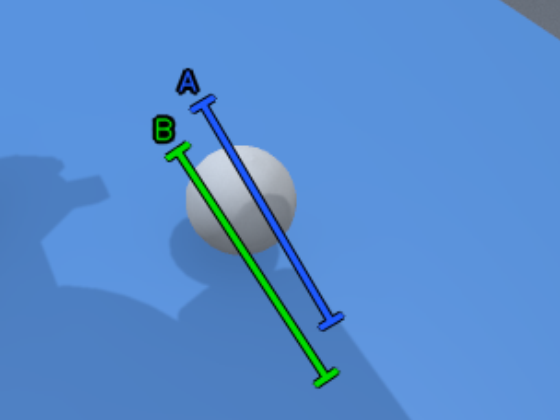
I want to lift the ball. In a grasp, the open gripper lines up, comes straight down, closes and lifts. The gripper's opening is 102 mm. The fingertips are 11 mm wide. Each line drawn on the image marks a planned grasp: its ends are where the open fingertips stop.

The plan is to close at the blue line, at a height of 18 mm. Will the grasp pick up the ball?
Yes.
